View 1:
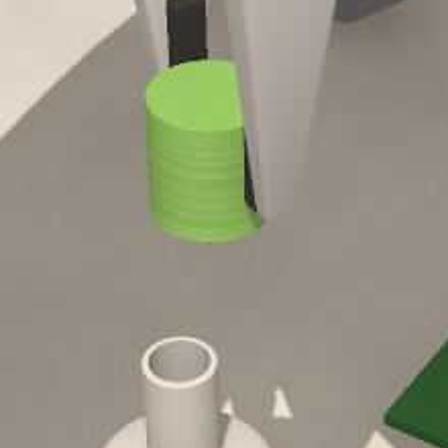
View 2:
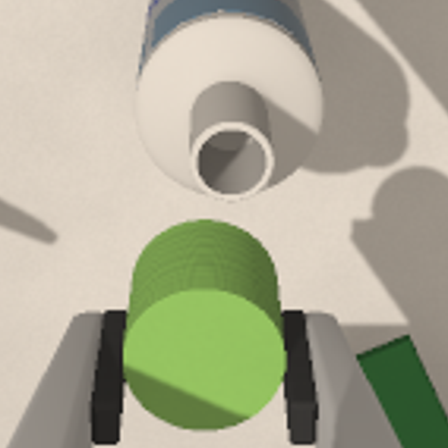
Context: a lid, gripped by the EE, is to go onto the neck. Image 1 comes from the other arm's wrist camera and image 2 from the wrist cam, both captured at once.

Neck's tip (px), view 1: [179, 361]
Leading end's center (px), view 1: [211, 206]
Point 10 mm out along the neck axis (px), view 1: [176, 304]
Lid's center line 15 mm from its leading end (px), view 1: [209, 105]
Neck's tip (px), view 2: [231, 162]
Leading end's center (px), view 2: [204, 285]
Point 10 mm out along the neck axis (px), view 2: [233, 192]
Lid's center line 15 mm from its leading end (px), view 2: [204, 354]
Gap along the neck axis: 26.6 mm
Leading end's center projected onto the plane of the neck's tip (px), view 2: [204, 193]
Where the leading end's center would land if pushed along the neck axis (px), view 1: [217, 364]

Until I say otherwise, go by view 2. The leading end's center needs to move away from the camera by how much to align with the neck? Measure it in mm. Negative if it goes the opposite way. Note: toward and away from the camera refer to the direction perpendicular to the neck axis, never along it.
-3.9

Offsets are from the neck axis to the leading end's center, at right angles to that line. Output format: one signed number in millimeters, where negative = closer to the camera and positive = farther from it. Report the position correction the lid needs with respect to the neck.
-3.9

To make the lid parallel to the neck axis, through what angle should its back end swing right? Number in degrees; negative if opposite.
0

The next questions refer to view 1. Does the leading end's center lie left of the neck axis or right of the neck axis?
Right

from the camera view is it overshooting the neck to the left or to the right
to the right
